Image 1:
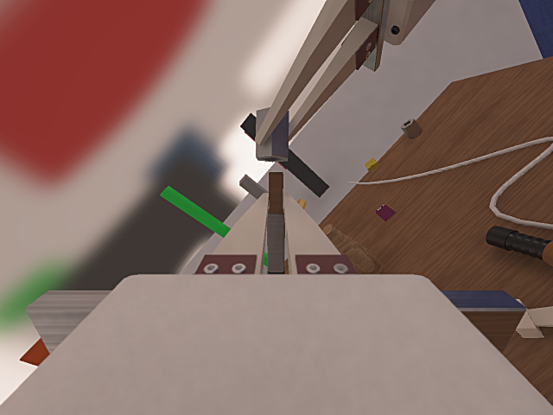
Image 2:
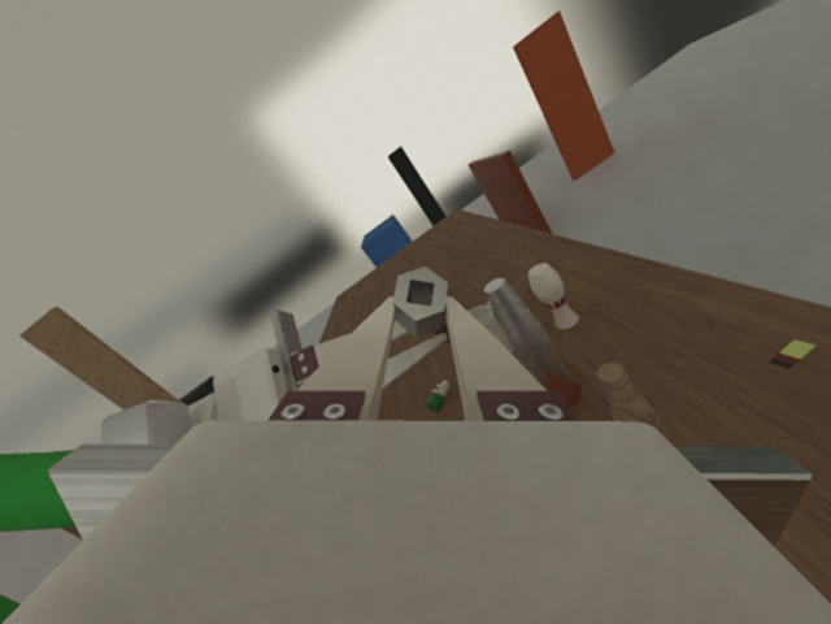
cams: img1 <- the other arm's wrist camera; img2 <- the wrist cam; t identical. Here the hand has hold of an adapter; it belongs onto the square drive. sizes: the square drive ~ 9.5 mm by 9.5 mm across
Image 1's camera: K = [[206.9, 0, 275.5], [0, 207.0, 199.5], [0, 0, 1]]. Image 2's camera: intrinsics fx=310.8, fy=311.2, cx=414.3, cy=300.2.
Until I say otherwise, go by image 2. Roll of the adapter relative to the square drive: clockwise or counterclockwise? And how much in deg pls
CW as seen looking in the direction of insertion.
31° clockwise
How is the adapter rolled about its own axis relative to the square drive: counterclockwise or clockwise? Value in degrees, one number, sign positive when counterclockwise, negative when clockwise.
-31
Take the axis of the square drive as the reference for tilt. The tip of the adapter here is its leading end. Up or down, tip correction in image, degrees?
Up 6°
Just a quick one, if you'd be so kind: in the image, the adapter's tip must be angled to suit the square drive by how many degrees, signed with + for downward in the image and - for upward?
-6°
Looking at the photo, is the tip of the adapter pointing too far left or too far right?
It's pointing too far left.
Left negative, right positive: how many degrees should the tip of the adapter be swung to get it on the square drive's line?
18°
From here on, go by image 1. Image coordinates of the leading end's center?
(272, 159)
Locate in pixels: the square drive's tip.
(276, 173)
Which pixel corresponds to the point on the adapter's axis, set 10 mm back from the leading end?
(272, 143)
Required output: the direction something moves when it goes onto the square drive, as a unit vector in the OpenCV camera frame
[0.00, 0.94, 0.33]
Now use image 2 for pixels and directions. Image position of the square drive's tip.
(434, 319)
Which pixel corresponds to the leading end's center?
(420, 314)
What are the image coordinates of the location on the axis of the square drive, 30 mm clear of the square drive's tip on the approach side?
(415, 306)
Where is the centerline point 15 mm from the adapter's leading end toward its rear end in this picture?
(420, 304)
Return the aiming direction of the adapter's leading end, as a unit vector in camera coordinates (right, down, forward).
[0.02, 0.35, 0.94]
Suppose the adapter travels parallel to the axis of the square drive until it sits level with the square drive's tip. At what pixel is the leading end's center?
(426, 318)
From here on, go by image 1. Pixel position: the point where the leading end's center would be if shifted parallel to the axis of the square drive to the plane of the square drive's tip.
(272, 174)
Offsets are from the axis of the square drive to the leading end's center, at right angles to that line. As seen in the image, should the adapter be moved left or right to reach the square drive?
Right
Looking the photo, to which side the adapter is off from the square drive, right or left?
Left
